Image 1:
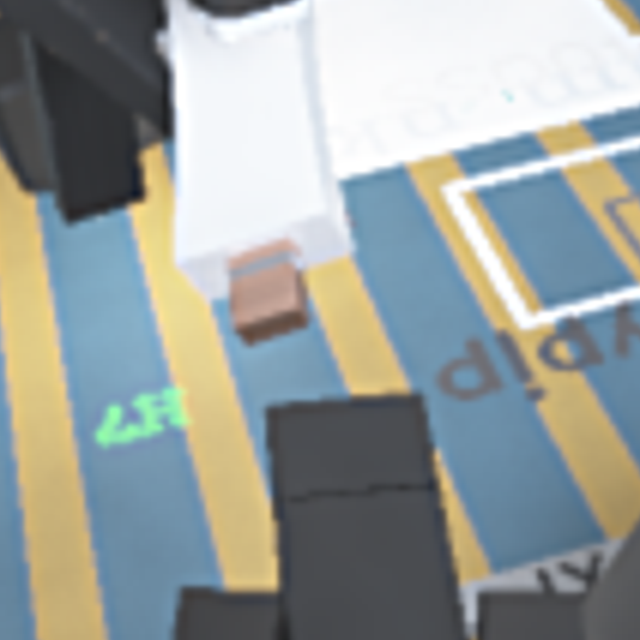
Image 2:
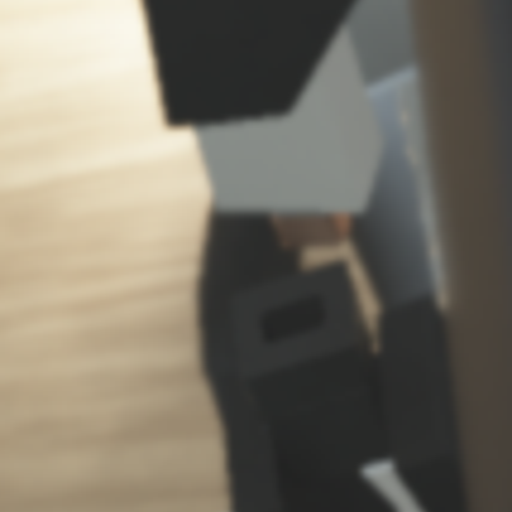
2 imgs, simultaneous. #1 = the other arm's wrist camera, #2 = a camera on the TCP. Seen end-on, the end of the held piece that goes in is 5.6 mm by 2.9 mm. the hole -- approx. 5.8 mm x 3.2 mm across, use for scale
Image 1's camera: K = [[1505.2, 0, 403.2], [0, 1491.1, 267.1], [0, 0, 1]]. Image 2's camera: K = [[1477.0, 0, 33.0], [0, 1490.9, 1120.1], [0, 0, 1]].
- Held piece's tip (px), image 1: (271, 327)
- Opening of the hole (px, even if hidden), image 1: (344, 434)
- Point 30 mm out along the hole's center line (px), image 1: (306, 153)
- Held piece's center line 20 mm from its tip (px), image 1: (253, 135)
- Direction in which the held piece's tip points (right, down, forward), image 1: [0.13, 0.77, -0.62]
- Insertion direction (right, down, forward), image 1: [0.13, 0.72, -0.68]
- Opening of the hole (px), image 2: (292, 319)
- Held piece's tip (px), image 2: (316, 233)
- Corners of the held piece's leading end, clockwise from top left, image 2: (290, 215), (353, 217), (343, 250), (280, 248)
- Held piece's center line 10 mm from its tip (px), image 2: (289, 148)
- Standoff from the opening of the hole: 10 mm
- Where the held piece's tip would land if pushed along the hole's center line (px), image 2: (339, 299)
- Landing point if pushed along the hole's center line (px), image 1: (282, 436)

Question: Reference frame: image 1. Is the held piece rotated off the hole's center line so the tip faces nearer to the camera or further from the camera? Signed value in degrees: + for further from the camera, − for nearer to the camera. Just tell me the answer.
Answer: 5

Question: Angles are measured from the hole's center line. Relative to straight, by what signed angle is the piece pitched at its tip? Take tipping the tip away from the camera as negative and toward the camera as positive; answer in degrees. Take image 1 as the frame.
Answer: -5°

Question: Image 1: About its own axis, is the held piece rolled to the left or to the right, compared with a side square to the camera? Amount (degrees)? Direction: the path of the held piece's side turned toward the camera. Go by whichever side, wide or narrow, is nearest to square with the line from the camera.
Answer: Unclear from this view: somewhere between 43° left and 13° left. A closer look or another angle would help.

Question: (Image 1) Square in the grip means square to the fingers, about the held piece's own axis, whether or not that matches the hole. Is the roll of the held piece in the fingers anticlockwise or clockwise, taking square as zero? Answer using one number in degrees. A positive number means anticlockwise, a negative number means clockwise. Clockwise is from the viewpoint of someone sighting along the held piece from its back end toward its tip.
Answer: -22

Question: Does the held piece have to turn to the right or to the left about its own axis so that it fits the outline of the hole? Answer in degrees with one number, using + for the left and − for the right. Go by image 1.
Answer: -22

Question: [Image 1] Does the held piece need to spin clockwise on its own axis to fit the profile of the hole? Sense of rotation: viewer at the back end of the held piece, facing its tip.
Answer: No

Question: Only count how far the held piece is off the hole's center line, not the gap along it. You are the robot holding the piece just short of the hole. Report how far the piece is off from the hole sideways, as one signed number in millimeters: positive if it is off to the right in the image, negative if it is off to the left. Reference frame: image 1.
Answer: -4 mm

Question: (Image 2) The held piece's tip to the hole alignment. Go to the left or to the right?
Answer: Left

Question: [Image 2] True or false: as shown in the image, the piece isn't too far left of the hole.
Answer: True
